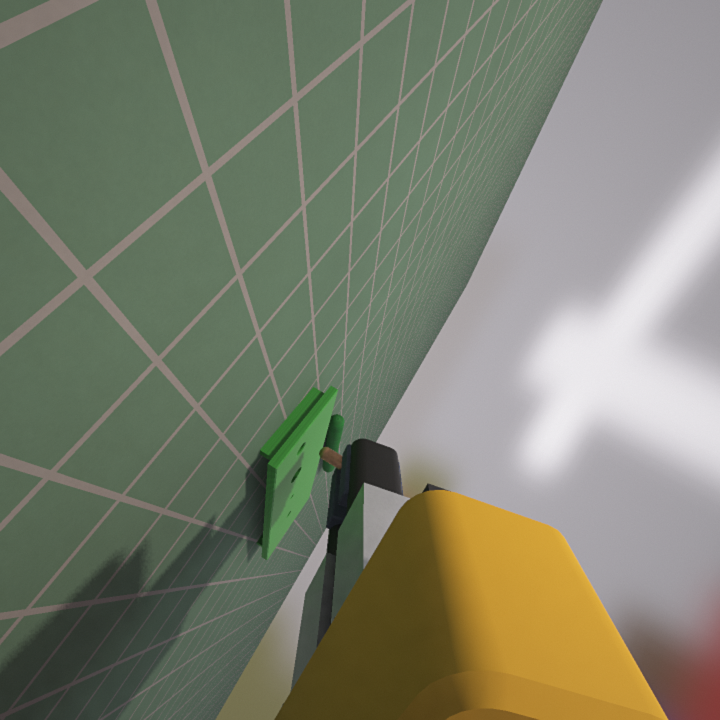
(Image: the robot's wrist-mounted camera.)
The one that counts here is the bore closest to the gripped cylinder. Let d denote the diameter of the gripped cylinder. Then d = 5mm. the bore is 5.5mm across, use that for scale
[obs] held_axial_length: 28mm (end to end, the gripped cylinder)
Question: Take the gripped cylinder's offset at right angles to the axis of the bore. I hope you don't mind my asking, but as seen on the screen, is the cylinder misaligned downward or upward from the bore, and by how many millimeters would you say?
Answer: Upward, 3 mm
